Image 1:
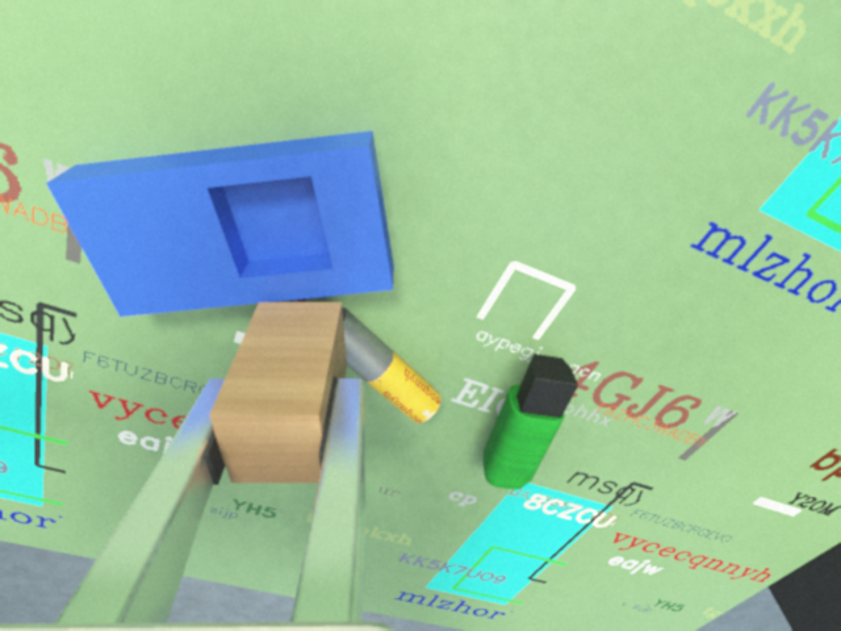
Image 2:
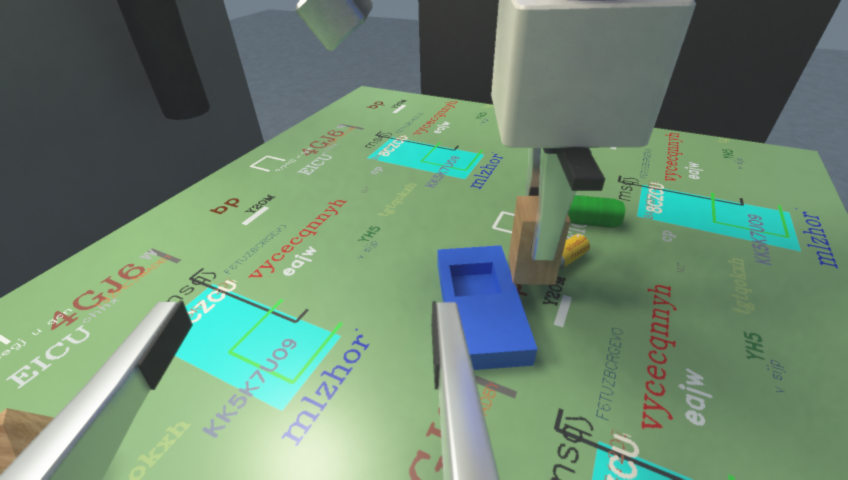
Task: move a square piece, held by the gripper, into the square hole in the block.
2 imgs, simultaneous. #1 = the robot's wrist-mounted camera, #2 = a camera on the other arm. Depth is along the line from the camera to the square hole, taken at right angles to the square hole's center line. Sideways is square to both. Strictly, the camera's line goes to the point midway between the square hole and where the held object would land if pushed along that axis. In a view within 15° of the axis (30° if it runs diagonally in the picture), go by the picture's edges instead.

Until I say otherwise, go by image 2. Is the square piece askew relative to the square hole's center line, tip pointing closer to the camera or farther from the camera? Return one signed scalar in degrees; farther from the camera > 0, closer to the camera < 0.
0

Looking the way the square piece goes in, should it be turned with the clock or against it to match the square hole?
Against it

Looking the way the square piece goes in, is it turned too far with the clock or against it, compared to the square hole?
With it

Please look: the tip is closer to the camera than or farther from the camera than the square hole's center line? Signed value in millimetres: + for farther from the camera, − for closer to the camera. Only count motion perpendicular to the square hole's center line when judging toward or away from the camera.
11

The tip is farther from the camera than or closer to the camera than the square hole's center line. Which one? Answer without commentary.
Farther
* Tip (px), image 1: [305, 335]
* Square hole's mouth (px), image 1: [273, 230]
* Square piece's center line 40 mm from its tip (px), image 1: [277, 434]
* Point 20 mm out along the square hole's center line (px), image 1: [254, 267]
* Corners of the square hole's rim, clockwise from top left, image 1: [206, 187], [311, 176], [333, 268], [239, 278]
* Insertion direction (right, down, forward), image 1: [-0.01, -0.58, 0.82]
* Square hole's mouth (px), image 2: [474, 278]
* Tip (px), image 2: [530, 270]
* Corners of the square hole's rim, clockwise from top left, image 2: [449, 265], [492, 262], [502, 293], [454, 296]
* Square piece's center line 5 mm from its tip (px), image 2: [532, 264]
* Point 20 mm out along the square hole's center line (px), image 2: [476, 253]
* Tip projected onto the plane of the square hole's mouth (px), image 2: [530, 273]
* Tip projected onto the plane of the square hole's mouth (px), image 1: [306, 329]
